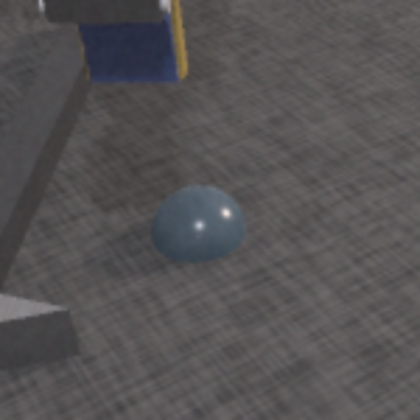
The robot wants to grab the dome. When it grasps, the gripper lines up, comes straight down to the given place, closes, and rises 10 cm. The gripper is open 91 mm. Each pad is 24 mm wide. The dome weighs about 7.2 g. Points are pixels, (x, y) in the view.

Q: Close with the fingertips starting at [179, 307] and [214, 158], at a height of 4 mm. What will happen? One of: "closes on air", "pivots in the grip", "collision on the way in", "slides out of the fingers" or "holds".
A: holds
